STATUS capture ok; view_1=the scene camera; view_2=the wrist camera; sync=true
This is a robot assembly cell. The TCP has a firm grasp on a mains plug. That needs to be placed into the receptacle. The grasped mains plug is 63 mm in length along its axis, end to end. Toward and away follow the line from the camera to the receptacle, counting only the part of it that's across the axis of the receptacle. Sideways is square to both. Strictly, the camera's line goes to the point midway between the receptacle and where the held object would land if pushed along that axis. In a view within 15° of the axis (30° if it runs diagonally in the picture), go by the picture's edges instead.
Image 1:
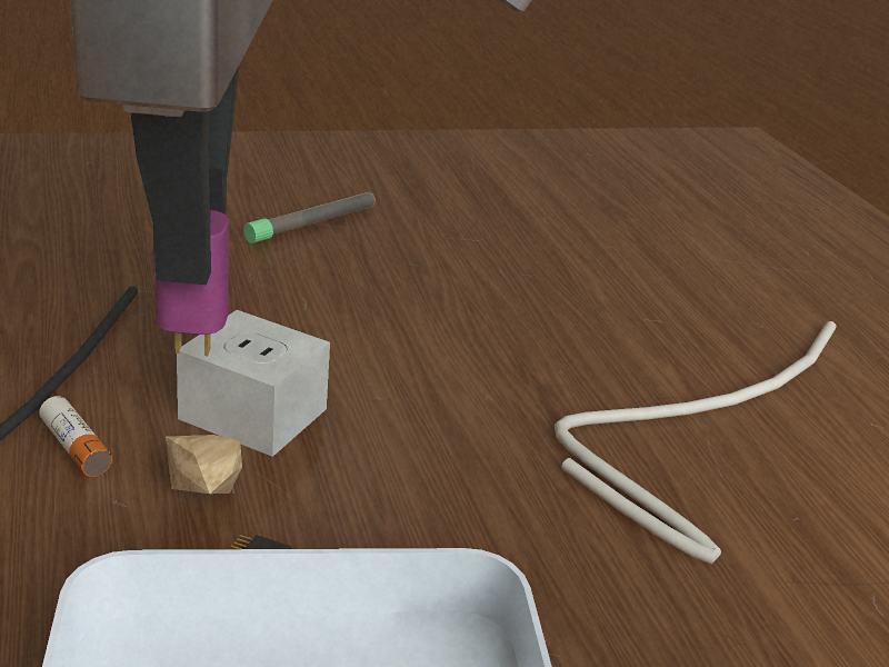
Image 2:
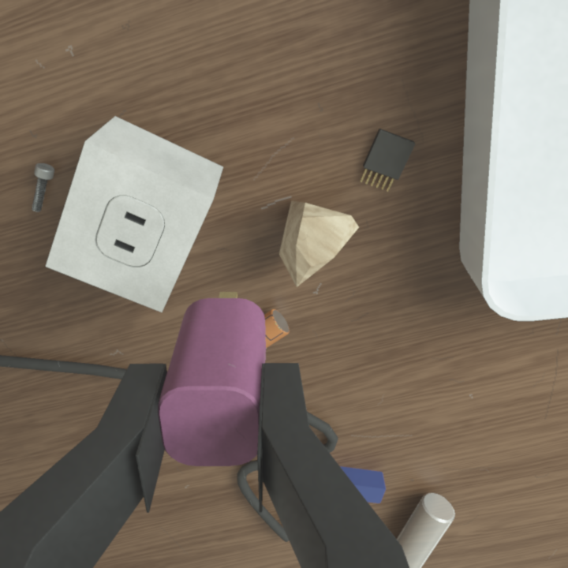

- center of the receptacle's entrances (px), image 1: (255, 347)
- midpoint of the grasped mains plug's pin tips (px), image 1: (193, 351)
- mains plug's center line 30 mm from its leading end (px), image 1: (192, 291)
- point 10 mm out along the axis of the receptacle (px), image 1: (255, 329)
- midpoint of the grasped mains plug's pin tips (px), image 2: (229, 307)
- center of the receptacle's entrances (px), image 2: (129, 232)
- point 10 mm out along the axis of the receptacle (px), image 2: (123, 243)
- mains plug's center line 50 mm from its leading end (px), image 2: (215, 398)
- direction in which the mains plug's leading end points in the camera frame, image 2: [0.00, -0.49, 0.87]
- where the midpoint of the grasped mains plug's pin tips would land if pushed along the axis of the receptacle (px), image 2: (233, 283)
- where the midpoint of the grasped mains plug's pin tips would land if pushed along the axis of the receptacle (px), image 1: (193, 387)
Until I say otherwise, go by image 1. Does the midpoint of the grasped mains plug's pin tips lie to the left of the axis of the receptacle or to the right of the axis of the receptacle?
left
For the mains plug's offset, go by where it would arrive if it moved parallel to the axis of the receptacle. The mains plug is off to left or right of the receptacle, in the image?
Left
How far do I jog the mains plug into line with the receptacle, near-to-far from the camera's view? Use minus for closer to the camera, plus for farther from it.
+34.5 mm
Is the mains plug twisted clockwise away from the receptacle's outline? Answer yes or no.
No
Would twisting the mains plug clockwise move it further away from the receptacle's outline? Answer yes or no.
No
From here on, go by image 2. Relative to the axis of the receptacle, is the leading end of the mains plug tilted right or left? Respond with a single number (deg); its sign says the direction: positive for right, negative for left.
0
